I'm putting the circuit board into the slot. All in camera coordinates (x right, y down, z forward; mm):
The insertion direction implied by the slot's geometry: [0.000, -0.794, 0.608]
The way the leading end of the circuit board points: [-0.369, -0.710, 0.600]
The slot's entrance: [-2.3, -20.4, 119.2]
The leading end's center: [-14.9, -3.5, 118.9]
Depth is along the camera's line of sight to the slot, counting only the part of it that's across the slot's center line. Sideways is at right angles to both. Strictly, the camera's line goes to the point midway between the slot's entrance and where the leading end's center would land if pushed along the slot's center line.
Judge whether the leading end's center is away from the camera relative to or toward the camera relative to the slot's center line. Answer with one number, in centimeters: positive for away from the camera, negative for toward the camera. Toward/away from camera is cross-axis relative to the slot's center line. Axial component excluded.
+1.1
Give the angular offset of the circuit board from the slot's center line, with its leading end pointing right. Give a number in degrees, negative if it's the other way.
-21
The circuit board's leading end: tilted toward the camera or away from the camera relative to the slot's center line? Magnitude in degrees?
Away, 5 degrees
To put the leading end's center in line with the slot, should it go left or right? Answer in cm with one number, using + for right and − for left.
+1.2
